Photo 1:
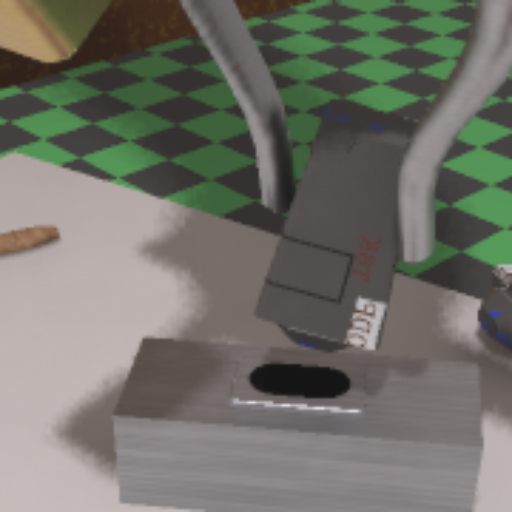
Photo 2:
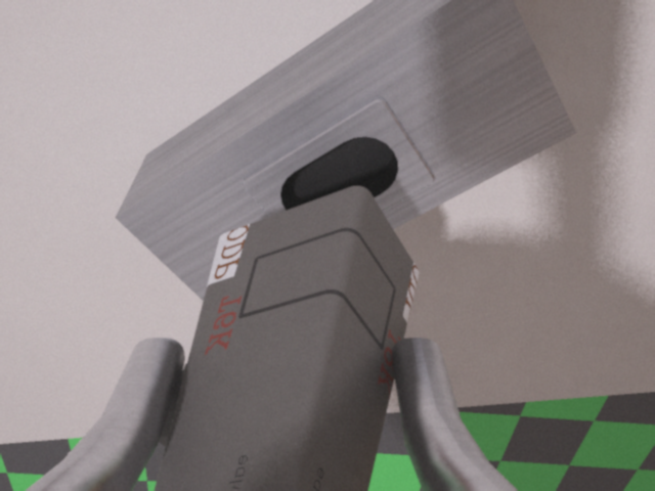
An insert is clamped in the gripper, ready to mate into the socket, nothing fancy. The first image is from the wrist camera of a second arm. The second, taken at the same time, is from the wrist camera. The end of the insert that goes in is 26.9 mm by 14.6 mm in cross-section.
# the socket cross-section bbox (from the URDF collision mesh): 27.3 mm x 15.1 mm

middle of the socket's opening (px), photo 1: (299, 380)
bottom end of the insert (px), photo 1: (314, 341)
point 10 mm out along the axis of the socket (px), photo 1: (301, 349)
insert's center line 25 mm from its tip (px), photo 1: (336, 258)
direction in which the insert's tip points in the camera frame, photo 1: [-0.18, 0.76, 0.62]
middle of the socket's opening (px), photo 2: (338, 182)
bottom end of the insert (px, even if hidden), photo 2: (326, 224)
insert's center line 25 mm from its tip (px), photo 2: (303, 317)
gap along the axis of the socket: 1.27 cm
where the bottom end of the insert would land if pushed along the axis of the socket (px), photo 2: (326, 190)
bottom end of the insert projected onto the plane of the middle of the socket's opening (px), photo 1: (311, 381)
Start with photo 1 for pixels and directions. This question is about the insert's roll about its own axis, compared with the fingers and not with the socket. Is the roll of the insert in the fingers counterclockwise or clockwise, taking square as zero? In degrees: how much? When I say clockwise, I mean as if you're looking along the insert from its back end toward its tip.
30° counterclockwise
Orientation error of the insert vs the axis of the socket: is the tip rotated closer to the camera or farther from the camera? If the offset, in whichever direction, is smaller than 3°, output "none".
none
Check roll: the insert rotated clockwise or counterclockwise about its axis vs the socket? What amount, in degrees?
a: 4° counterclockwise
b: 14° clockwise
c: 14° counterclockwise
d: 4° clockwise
d
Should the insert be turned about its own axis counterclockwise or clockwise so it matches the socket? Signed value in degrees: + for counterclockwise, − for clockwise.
4
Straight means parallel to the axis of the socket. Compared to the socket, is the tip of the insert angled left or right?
Left.
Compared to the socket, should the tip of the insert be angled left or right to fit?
Right.
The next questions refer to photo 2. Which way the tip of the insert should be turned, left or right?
It should be turned to the left.
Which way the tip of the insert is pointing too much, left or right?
It points too much to the right.
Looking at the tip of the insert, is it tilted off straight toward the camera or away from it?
Toward
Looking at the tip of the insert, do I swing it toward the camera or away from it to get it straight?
Away
